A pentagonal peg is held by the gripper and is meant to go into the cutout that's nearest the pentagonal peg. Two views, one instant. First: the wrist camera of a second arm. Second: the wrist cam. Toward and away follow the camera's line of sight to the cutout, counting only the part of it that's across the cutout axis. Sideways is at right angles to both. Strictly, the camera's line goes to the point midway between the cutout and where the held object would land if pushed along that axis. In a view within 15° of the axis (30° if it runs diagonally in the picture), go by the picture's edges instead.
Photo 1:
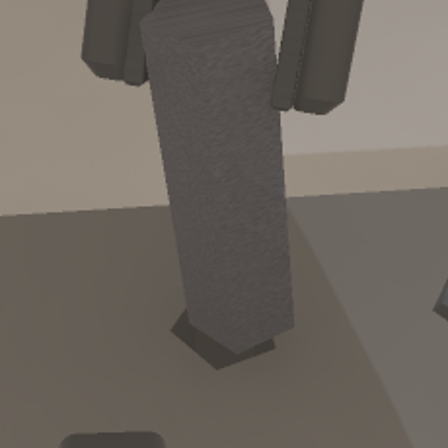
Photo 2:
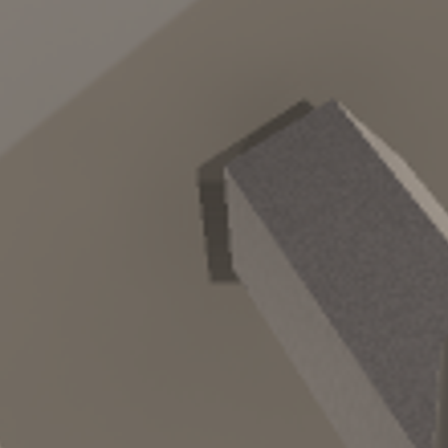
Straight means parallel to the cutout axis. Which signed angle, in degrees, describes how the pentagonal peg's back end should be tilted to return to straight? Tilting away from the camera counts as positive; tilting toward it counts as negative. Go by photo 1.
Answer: -2°

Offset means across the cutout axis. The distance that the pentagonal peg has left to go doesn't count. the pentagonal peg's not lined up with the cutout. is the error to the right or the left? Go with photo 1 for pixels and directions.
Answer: to the right

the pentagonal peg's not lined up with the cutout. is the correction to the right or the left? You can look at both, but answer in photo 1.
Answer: to the left

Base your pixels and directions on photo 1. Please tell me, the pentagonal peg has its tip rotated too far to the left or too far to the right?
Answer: Too far to the right.

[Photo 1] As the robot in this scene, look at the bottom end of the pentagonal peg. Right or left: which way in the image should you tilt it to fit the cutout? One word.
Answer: left

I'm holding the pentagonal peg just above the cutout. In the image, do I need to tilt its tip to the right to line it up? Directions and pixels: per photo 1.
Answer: No
